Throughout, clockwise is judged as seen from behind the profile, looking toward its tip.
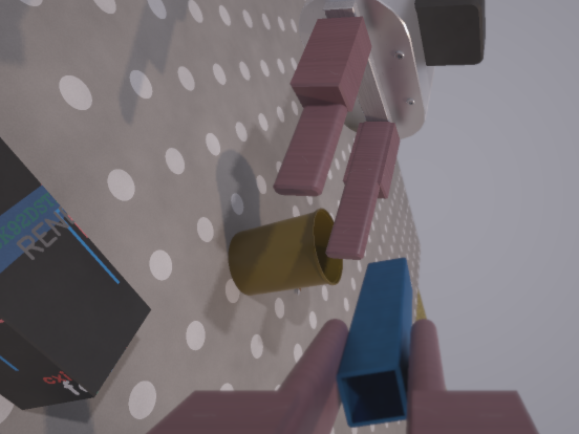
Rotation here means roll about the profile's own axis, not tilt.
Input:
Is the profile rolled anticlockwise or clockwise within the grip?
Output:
anticlockwise
